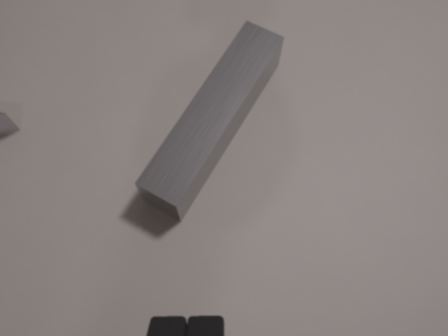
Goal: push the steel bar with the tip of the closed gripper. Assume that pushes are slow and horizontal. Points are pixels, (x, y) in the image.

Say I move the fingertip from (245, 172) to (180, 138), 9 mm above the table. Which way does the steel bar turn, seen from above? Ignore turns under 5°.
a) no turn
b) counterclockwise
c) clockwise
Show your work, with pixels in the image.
In the image, it goes mostly left.
The center of mass is at (214, 117).
The push's line passes below the center of mass.
Pushing left, below the center of mass, turns it clockwise.
Answer: c
